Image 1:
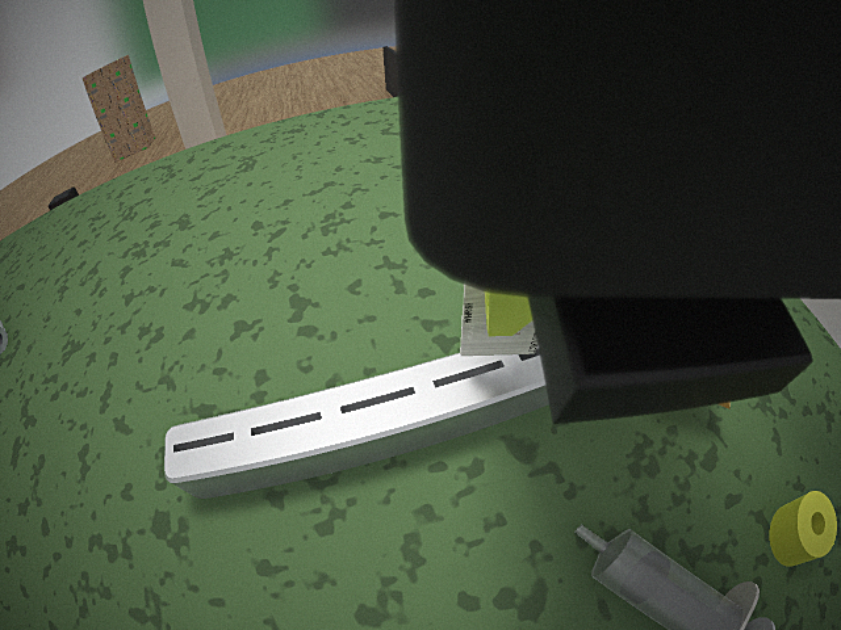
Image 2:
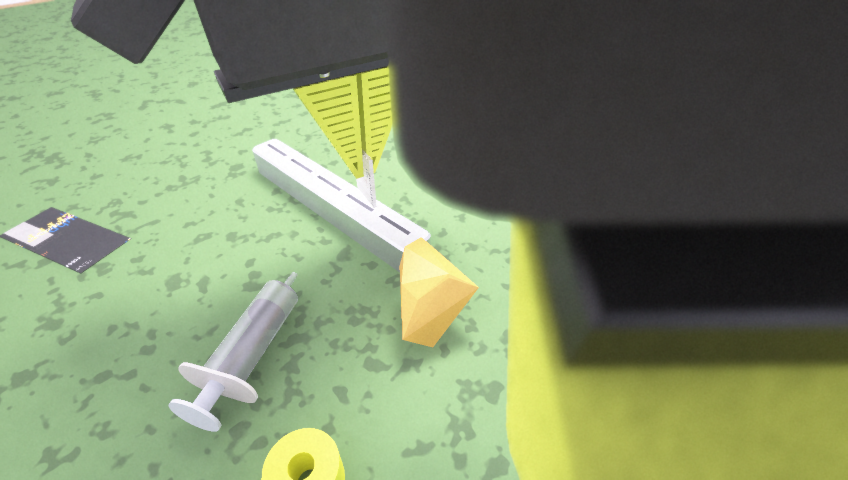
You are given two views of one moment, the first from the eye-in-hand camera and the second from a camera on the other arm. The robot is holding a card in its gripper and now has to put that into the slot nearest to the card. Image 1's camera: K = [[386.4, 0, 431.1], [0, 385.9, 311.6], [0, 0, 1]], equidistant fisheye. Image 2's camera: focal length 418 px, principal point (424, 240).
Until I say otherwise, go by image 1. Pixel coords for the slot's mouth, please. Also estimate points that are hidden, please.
(469, 373)

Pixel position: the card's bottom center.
(497, 352)

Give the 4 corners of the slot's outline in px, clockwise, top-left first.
(432, 380), (501, 359), (504, 366), (435, 388)

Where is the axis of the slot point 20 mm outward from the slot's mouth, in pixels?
(473, 337)

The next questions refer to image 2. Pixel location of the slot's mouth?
(359, 202)

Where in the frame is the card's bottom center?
(366, 197)

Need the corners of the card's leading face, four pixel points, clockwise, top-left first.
(357, 187), (360, 186), (376, 207), (373, 208)

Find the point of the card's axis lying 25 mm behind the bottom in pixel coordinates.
(362, 161)

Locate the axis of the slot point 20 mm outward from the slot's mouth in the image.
(356, 175)

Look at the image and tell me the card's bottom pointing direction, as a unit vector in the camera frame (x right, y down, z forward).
[0.00, 0.74, 0.67]

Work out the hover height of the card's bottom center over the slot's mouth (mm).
8.9 mm

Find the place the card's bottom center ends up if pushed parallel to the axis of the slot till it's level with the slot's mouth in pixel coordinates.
(368, 208)

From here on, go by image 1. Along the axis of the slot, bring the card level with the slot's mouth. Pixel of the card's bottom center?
(494, 368)

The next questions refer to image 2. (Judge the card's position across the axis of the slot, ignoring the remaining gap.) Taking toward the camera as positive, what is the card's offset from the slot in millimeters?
7.6 mm

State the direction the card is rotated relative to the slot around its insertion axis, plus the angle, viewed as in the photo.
clockwise, 17.6°

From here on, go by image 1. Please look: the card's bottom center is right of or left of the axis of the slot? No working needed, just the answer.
Right
